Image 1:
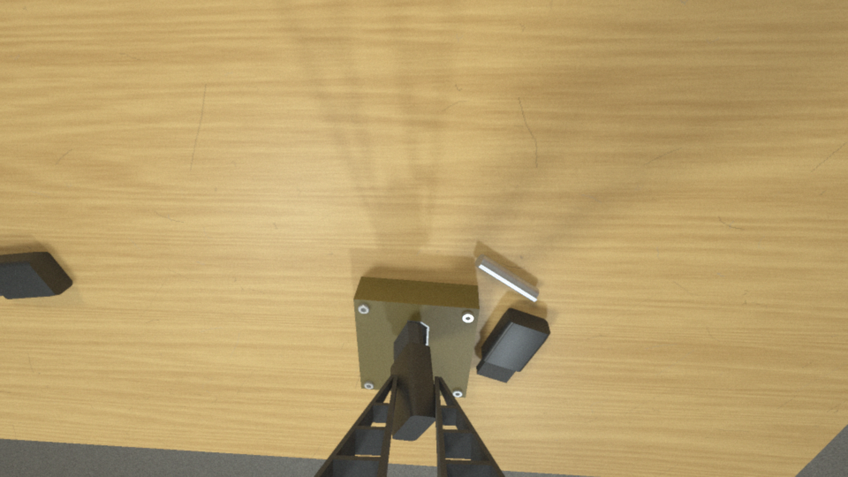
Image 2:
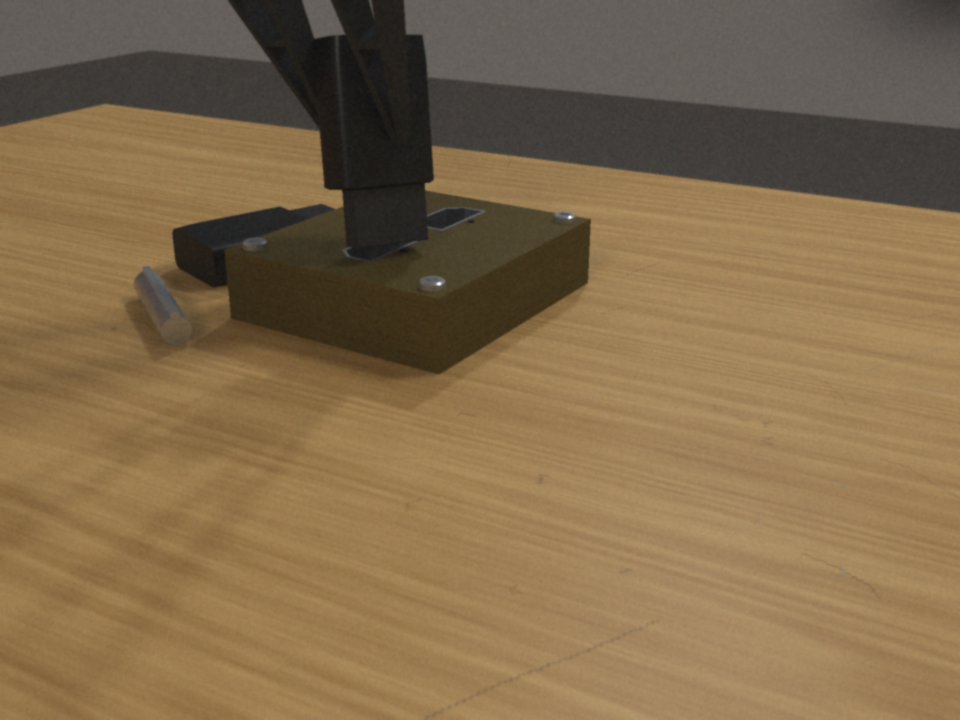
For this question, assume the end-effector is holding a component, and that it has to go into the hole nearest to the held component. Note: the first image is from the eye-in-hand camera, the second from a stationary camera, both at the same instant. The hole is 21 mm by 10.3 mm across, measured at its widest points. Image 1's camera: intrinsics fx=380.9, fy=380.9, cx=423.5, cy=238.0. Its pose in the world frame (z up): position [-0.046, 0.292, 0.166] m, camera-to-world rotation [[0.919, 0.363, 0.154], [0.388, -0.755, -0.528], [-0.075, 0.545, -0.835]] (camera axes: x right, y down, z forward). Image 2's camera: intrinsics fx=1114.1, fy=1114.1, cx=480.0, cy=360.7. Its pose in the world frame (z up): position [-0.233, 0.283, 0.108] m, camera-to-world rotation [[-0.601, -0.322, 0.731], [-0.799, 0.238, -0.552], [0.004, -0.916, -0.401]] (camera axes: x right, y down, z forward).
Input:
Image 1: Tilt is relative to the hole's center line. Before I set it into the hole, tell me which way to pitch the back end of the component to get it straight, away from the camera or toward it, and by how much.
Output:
Toward the camera by 7°
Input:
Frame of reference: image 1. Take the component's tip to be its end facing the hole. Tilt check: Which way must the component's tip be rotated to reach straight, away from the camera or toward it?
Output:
The tip must be rotated 7° away from the camera.
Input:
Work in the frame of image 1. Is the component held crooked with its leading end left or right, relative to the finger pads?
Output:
left
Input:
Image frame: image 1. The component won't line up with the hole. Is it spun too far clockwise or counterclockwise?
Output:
It's spun 22° too far clockwise.
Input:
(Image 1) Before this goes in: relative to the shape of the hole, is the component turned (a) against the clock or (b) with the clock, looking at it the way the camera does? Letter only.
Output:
b
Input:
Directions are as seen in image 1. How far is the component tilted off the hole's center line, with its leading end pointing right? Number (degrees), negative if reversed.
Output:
-9
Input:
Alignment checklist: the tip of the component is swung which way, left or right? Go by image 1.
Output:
left
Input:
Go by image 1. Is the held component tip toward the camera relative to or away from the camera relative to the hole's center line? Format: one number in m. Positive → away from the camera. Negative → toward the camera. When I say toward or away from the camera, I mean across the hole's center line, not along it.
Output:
-0.004
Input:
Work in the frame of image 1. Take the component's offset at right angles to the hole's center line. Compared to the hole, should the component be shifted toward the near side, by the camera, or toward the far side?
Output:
Toward the far side, 4 mm.
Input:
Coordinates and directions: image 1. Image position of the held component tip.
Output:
(408, 333)
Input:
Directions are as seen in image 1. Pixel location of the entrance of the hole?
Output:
(417, 335)
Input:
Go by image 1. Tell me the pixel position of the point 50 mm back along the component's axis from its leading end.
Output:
(413, 428)
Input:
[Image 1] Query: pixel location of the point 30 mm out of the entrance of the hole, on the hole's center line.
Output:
(412, 381)
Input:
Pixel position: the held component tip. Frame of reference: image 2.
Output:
(384, 242)
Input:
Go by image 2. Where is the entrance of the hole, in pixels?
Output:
(378, 246)
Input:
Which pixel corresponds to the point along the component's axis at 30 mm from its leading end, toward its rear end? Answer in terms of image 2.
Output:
(375, 122)
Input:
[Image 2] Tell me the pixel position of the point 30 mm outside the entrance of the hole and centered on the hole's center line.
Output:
(374, 130)
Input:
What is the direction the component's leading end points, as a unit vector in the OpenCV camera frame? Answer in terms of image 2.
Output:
[0.06, 0.98, 0.21]
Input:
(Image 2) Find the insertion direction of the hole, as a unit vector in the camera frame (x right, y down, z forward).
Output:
[0.00, 0.92, 0.40]
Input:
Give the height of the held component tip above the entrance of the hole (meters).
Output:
0.003 m
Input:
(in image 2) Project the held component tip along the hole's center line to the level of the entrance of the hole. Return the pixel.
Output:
(384, 253)
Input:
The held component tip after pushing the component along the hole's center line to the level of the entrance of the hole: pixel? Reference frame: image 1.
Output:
(409, 329)
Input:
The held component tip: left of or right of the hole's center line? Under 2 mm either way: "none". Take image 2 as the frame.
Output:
none
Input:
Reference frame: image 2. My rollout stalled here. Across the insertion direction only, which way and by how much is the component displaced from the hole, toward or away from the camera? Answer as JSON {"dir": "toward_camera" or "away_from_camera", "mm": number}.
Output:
{"dir": "toward_camera", "mm": 6}
